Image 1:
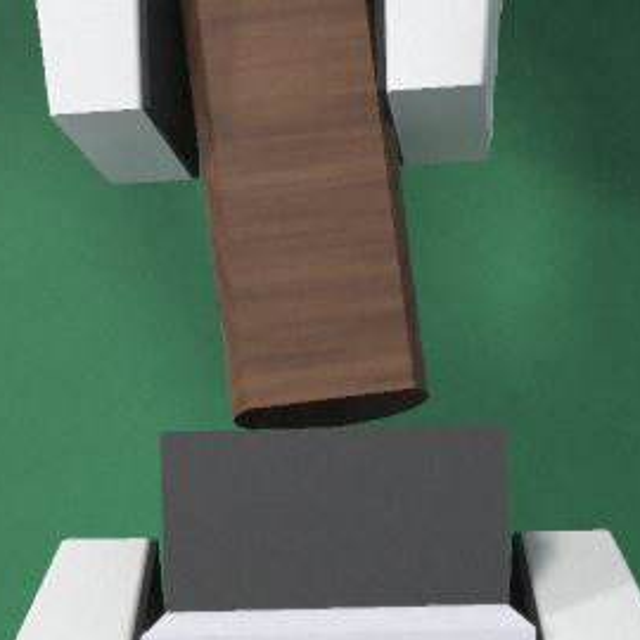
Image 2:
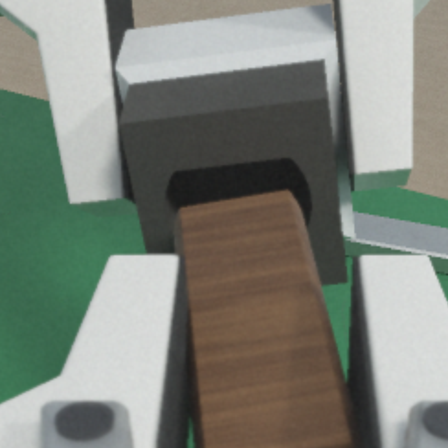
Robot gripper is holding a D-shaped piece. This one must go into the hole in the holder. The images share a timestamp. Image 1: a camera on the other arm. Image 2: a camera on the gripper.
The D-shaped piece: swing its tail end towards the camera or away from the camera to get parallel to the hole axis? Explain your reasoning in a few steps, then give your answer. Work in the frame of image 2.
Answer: Tip at [239, 232]
30 mm back along its center line: [266, 387]
If it were straight, that would be at [233, 380]
The difference has a component of 7.3 px away from the camera
At about 8.76 px/mm, that's 7.3 / 8.76 = 0.8 mm
Its tail end leans asin(0.8 / 30) = 2° that way, so its tip points towards the camera
Final answer: towards
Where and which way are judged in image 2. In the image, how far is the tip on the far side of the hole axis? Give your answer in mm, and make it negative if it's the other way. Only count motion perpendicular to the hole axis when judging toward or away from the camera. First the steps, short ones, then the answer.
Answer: Image 2: tip at [239, 232], hole at [238, 206]
Image 1: tip at [330, 409], hole at [331, 449]
Let g be the gap along the axis, d the offset away from image 2's camera, and s the offset to the right in image 2
s ≈ 0.2 mm
In image 2 it looks 2.8 mm out along the axis: 0.44 g + 0.9 d = 2.8
In image 1 it looks 2.9 mm out along the axis: 0.99 g - 0.12 d - 0.02 s = 2.9
Solving: g = 3.1 mm, d = 1.6 mm
Final answer: 1.6
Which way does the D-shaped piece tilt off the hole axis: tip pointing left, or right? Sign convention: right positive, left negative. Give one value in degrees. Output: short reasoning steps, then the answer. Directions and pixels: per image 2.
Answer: Tip at [239, 232]
30 mm back along its center line: [266, 387]
If it were straight, that would be at [233, 380]
The difference has a component of 34.1 px right
At about 10.6 px/mm, that's 34.1 / 10.6 = 3.2 mm
Its tail end leans asin(3.2 / 30) = 6° that way, so its tip points left
Final answer: -6
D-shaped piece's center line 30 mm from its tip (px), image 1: [281, 16]
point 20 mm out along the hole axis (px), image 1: [324, 177]
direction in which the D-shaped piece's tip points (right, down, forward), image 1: [0.12, 0.99, -0.01]
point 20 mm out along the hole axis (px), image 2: [234, 294]
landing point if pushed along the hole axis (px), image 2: [239, 219]
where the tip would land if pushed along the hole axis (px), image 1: [331, 451]
